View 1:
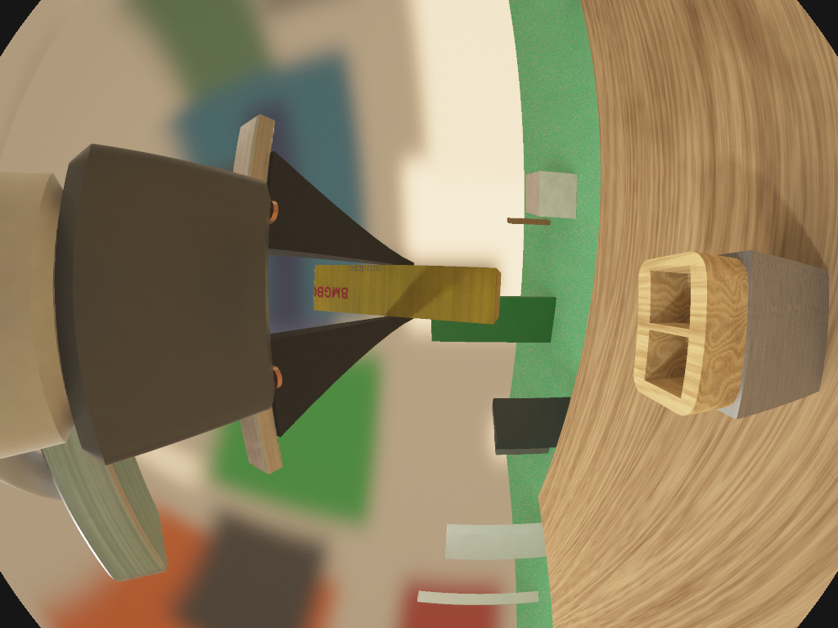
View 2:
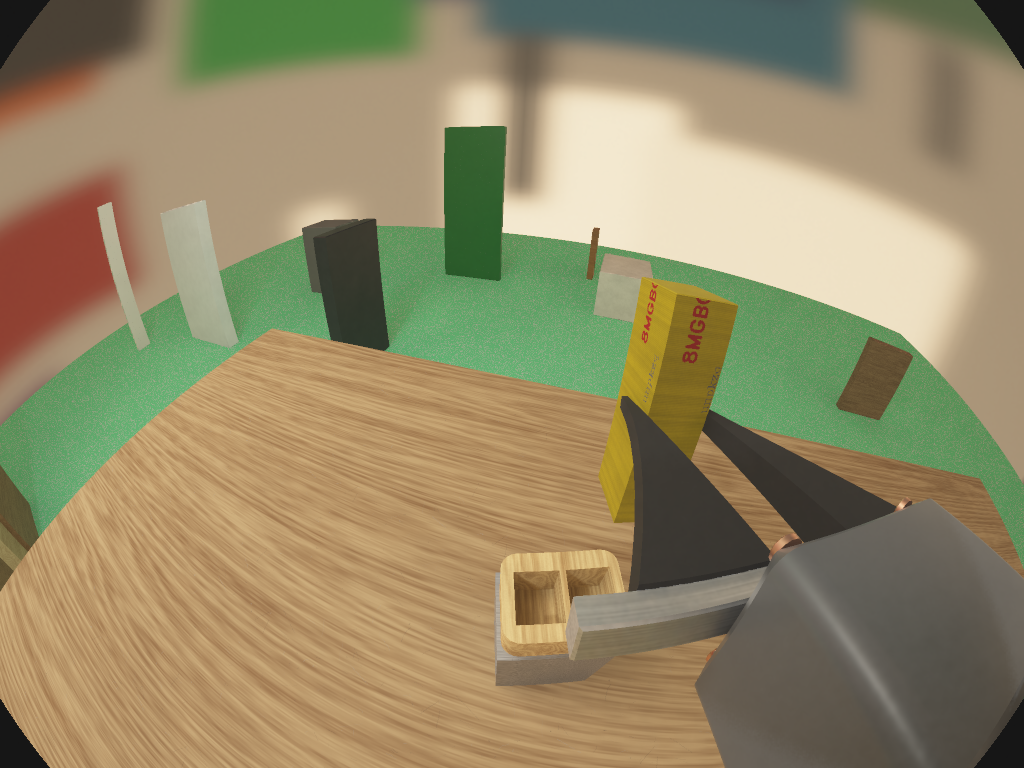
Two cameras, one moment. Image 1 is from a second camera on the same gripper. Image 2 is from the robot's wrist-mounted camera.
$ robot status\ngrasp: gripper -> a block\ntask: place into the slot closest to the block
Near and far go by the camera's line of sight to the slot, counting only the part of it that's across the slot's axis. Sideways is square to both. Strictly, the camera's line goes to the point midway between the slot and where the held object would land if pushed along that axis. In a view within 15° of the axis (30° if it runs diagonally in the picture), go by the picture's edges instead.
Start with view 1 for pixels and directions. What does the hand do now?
Tilt the block's back end 3° down in the image and 10° towards the camera, pivoting on its leading end. Move the block 5.4 mm towards the camera. Then push it straight in.
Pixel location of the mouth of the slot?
[668, 296]
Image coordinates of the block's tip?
[498, 295]
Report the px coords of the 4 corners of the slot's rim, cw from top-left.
[650, 270], [690, 265], [689, 329], [649, 322]
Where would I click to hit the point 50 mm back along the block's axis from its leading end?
[388, 289]
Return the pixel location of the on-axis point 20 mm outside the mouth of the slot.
[636, 295]
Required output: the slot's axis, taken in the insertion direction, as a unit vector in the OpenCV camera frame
[0.99, 0.01, -0.14]
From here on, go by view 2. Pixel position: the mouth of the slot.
[592, 593]
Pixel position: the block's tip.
[630, 498]
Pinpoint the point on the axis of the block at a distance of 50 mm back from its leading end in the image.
[665, 384]
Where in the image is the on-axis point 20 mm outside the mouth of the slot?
[600, 578]
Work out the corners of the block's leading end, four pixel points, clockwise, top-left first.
[598, 476], [643, 476], [665, 521], [613, 523]
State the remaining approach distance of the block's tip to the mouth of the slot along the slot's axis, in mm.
83.2 mm
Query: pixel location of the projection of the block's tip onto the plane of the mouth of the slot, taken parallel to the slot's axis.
[588, 585]
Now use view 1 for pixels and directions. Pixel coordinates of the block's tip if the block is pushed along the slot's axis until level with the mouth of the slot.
[662, 299]
